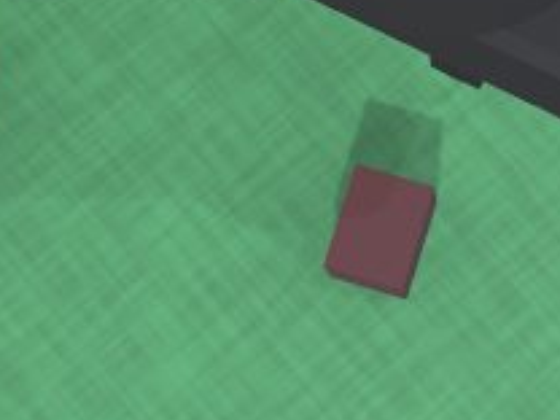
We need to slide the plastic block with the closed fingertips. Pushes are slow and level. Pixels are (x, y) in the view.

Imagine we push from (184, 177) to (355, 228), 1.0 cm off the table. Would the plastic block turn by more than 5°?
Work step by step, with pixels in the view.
In the view, it goes mostly right.
The center of mass is at (381, 233).
The push's line passes through the center of mass.
Pushing right, through the center of mass, slides it with almost no turn.
Answer: No.
